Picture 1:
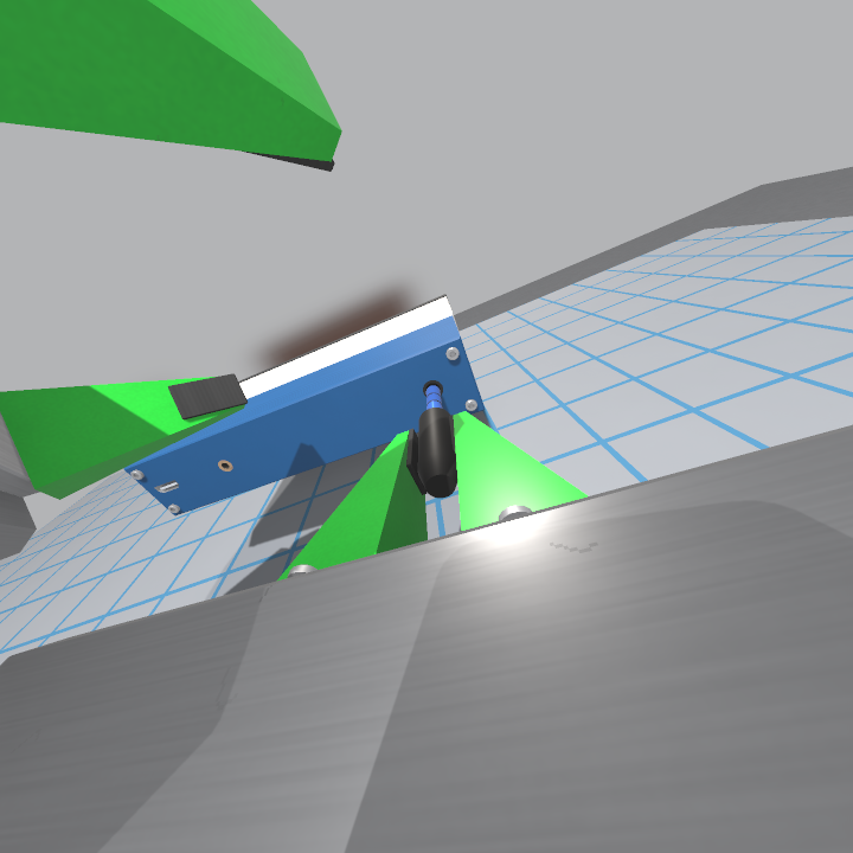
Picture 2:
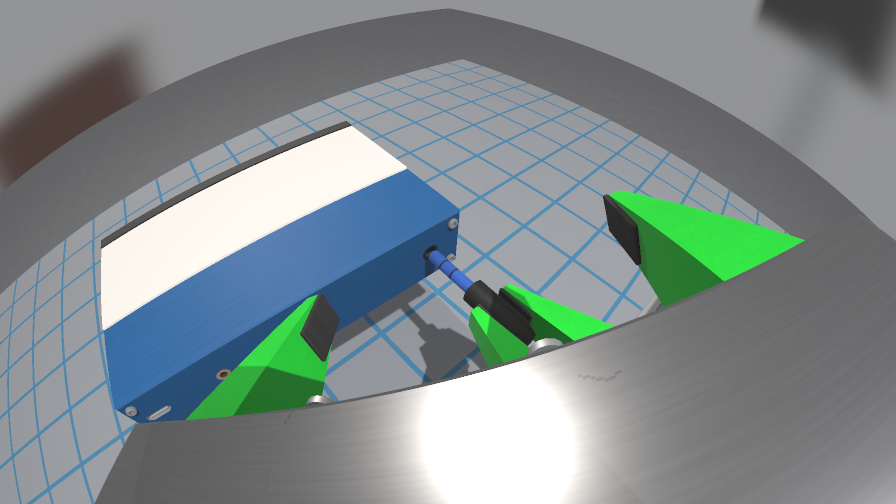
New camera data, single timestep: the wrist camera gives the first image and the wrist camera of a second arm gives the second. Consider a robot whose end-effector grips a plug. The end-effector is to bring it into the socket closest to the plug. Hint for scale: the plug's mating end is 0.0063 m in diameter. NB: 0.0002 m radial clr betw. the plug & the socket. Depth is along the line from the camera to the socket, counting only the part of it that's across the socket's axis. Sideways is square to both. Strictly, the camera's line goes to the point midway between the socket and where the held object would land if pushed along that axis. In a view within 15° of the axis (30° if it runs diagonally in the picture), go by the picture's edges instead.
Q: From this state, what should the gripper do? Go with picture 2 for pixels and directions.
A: It's lined up and straight, so slide it straight in.
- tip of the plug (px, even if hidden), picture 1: (433, 391)
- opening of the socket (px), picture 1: (433, 389)
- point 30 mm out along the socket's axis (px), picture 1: (434, 421)
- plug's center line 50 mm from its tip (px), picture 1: (438, 452)
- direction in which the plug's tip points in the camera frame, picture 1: [-0.01, -0.49, 0.87]
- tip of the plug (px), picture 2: (432, 254)
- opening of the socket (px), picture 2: (430, 252)
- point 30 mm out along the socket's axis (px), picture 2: (469, 289)
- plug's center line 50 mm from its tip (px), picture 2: (503, 317)
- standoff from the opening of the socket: 1.6 mm
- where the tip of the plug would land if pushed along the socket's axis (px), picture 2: (430, 252)
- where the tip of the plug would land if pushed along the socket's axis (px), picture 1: (433, 389)

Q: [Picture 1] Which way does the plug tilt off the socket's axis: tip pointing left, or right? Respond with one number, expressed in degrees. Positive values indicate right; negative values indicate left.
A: -1

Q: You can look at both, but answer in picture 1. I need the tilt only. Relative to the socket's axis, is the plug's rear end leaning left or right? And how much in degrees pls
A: right, 1°
